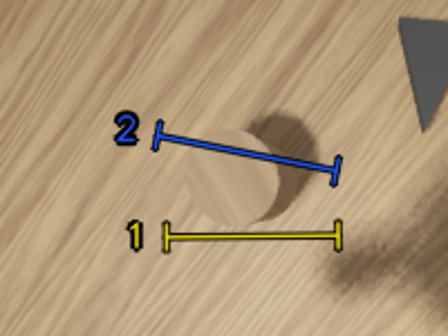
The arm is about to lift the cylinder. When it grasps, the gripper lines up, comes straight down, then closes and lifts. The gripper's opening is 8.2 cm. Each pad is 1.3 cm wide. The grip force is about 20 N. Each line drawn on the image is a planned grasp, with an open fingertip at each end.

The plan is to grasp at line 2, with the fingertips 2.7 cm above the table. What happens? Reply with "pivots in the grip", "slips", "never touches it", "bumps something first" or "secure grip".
secure grip
